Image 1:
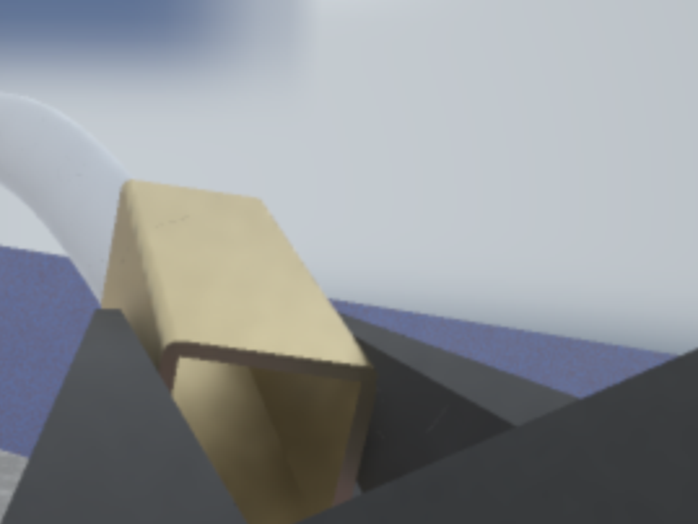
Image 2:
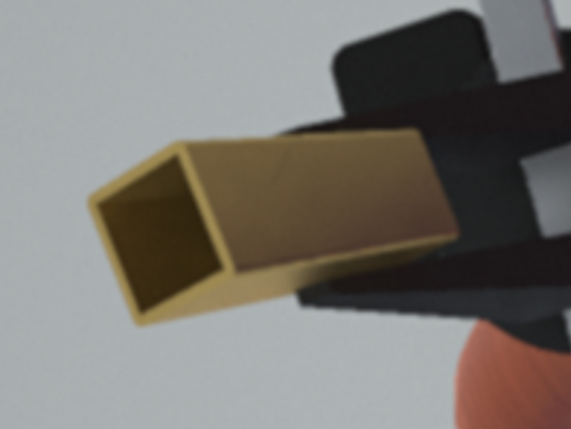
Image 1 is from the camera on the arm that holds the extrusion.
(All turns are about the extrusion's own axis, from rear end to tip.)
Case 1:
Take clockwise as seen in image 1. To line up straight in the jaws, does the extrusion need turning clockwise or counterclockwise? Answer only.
Counterclockwise
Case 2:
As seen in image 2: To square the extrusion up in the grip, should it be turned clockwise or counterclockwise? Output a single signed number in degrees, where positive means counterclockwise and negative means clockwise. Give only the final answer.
-8
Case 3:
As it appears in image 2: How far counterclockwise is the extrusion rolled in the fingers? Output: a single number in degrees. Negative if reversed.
8
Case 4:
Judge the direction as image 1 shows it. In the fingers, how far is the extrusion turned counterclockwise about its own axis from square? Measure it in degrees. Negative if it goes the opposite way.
-8
